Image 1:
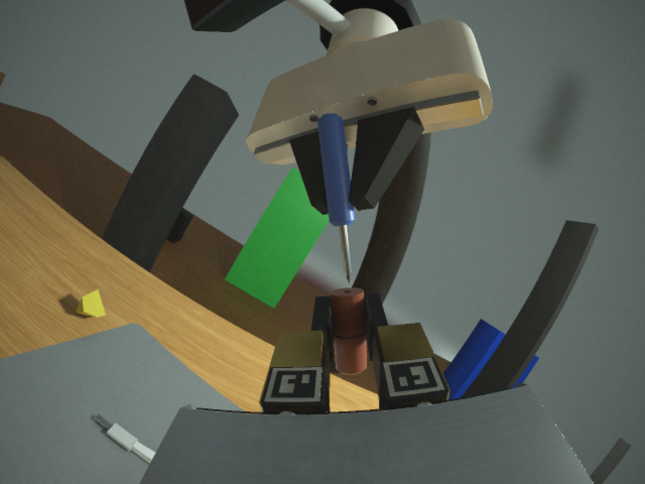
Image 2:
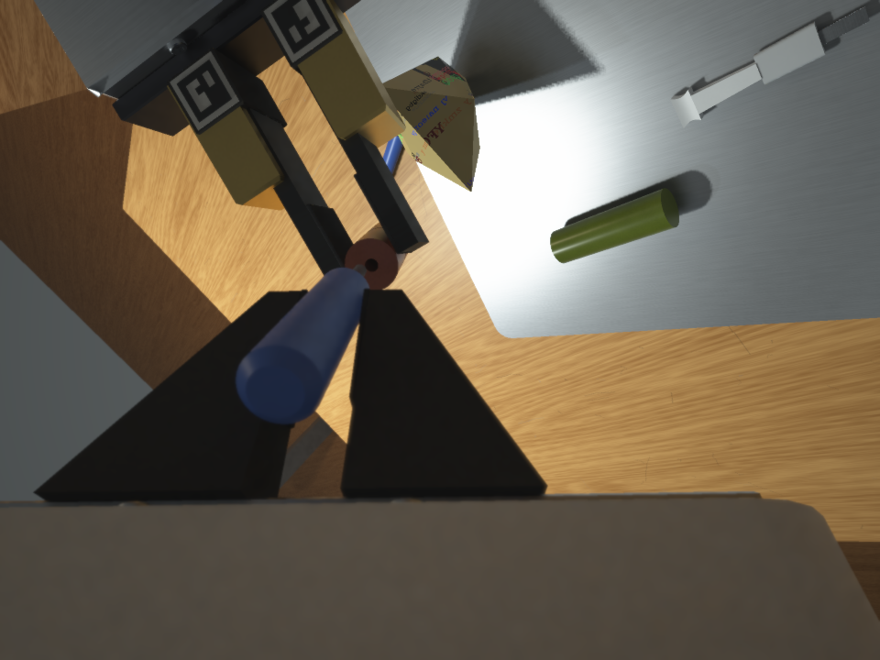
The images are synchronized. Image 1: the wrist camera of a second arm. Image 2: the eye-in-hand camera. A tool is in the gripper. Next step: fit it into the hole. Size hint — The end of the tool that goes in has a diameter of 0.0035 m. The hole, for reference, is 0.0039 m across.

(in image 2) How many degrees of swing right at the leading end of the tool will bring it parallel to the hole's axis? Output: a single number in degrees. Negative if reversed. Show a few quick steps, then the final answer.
Leading end at [362, 266]
50 mm back along its center line: [322, 324]
If it were straight, that would be at [312, 326]
The difference has a component of 10.4 px right
At about 5.4 px/mm, that's 10.4 / 5.4 = 1.9 mm
Its rear end leans asin(1.9 / 50) = 2° that way, so its leading end points left
Final answer: 2
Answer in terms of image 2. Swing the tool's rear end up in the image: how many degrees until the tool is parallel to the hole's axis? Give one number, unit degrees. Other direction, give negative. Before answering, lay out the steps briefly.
Leading end at [362, 266]
50 mm back along its center line: [322, 324]
If it were straight, that would be at [312, 326]
The difference has a component of 3.0 px up in the image
At about 5.16 px/mm, that's 3.0 / 5.16 = 0.6 mm
Its rear end leans asin(0.6 / 50) = 1° that way, so its leading end points down in the image
Final answer: -1
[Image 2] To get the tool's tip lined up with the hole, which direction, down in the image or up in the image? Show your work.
Leading end at [362, 266], hole at [371, 265]
Gap along the axis ≈ 4.4 mm
Pushed straight in, it lands at [365, 263]
Its miss has a component of 2.1 px up in the image
Scale that way ≈ 3.42 px/mm
Offset = 2.1 / 3.42 = 0.6 mm
Final answer: Down
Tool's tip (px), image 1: [348, 282]
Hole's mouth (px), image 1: [346, 291]
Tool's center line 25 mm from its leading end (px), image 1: [343, 228]
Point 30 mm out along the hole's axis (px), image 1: [342, 227]
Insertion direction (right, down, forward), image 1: [0.08, 0.99, 0.08]
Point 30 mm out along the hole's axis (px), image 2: [349, 293]
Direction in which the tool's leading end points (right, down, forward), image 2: [0.00, -0.33, 0.94]
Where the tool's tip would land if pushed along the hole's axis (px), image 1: [349, 292]
